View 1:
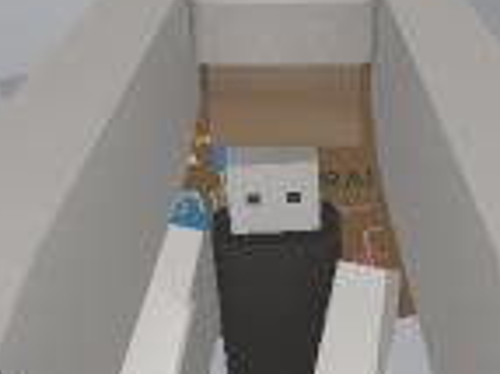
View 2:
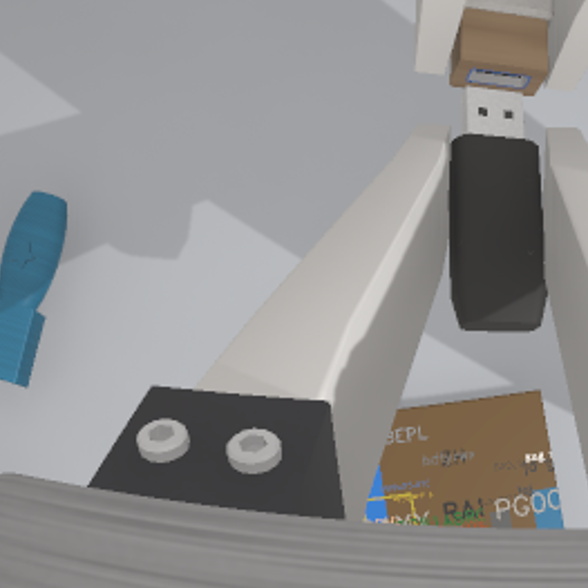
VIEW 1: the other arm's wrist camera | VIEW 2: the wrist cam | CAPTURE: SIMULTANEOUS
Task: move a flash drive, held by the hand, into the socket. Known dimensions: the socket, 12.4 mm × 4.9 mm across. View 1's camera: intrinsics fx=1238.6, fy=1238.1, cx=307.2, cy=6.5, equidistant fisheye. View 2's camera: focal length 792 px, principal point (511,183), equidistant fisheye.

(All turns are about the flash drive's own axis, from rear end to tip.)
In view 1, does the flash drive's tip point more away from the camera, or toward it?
Toward
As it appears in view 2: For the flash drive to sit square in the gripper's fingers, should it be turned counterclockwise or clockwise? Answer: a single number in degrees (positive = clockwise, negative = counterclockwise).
-18
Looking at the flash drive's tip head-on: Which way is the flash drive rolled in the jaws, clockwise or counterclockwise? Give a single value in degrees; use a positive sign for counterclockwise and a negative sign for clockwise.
18
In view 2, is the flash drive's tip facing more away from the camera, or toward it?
Away
